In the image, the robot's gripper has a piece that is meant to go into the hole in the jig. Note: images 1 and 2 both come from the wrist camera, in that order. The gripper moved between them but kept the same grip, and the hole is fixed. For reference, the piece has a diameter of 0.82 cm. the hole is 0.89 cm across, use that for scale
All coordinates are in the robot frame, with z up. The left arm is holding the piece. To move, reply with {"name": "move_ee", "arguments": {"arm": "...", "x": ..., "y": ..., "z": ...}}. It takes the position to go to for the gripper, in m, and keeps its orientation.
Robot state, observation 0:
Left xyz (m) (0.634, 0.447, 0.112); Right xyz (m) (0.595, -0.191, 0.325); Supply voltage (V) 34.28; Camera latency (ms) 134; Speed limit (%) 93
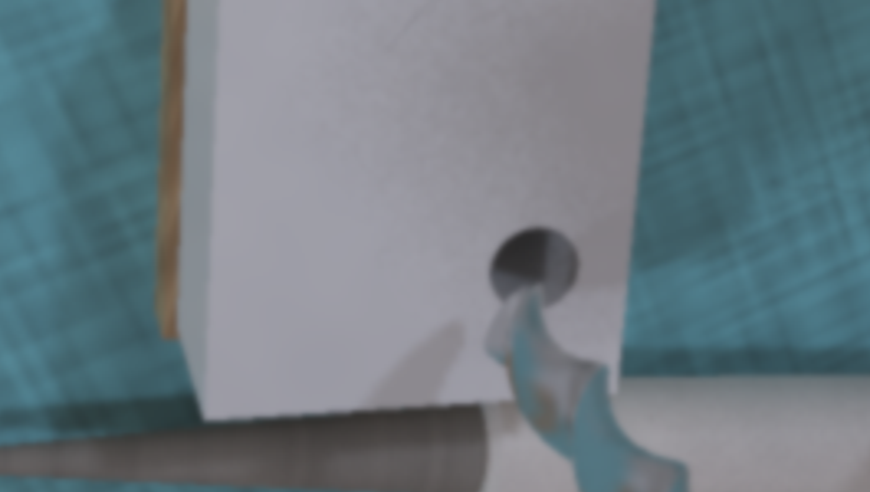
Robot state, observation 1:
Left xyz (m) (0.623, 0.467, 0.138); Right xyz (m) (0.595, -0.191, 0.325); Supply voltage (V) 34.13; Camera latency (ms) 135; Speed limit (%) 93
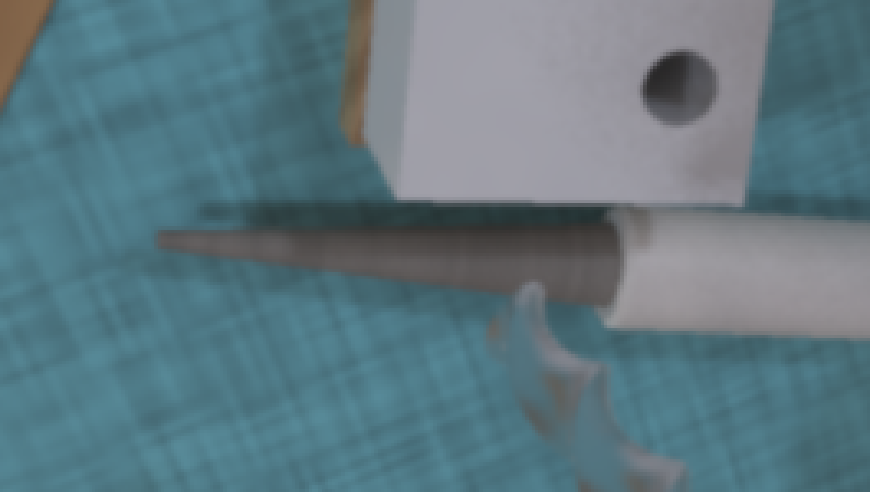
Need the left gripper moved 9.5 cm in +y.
{"name": "move_ee", "arguments": {"arm": "left", "x": 0.623, "y": 0.562, "z": 0.138}}
